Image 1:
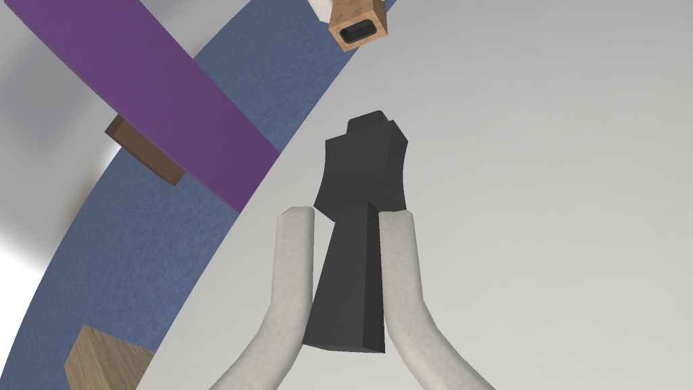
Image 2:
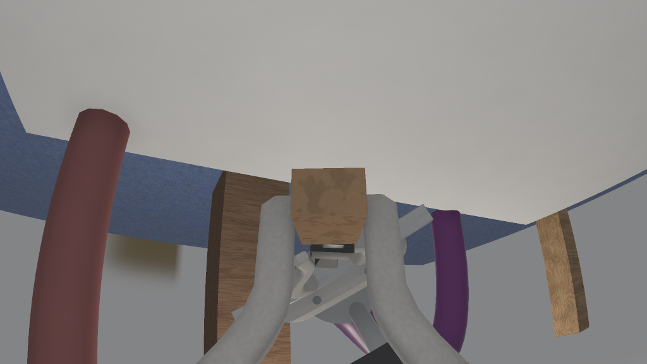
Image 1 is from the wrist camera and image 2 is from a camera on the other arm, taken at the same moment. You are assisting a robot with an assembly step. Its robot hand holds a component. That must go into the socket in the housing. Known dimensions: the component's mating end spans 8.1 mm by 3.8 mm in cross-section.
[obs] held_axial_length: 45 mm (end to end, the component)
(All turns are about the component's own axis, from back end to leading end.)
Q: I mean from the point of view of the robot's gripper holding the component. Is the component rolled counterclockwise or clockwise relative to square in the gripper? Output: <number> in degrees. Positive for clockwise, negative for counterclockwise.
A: -31
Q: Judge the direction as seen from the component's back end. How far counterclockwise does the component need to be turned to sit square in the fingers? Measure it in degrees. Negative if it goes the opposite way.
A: -31
